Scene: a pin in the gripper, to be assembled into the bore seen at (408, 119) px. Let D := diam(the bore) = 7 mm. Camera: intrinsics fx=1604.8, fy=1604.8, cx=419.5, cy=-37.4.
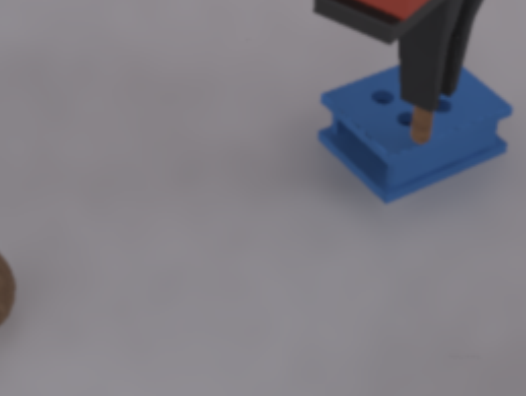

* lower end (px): [419, 141]
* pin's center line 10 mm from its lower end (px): [423, 114]

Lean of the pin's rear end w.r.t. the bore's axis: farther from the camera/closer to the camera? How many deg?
0°
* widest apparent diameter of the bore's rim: 23 px
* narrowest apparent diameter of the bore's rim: 14 px

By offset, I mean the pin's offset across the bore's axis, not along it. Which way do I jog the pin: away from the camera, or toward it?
away

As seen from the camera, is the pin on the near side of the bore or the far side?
near
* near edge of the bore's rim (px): [407, 126]
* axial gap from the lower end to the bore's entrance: 2 mm

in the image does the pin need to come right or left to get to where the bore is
left
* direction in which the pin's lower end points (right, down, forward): [-0.10, 0.84, 0.54]
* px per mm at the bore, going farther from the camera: 2.0
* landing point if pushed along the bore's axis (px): [419, 145]
